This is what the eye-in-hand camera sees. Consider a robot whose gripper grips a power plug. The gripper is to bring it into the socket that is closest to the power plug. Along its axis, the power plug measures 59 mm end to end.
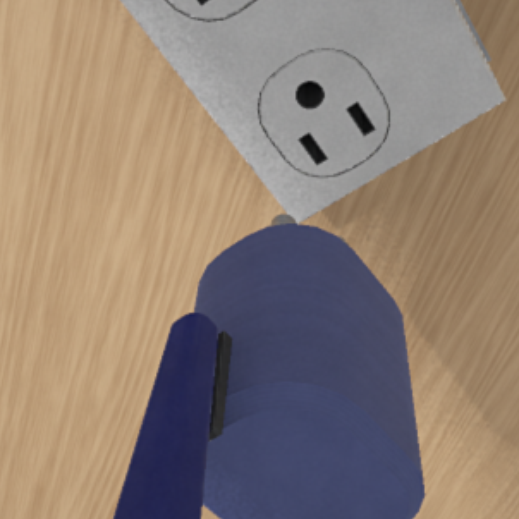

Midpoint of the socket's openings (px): [324, 116]
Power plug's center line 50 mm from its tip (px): [300, 443]
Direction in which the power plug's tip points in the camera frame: [0.00, -0.67, 0.74]
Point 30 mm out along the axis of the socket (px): [331, 183]
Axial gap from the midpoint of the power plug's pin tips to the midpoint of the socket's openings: 0.0465 m
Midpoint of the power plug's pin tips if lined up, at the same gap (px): [336, 227]
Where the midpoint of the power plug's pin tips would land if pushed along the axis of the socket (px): [297, 132]

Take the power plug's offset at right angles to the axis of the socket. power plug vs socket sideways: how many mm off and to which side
6.3 mm, left

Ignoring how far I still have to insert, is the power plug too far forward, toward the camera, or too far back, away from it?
It's too far back.

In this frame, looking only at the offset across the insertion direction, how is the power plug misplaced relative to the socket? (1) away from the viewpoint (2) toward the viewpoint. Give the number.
1

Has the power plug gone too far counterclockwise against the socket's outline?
Yes

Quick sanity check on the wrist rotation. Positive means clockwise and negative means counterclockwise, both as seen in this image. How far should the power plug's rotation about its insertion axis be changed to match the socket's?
3°

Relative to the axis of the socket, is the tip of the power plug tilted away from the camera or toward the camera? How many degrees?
Toward, 1 degree

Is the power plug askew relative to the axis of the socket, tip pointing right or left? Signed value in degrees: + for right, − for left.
2

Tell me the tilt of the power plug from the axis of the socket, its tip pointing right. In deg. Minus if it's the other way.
2
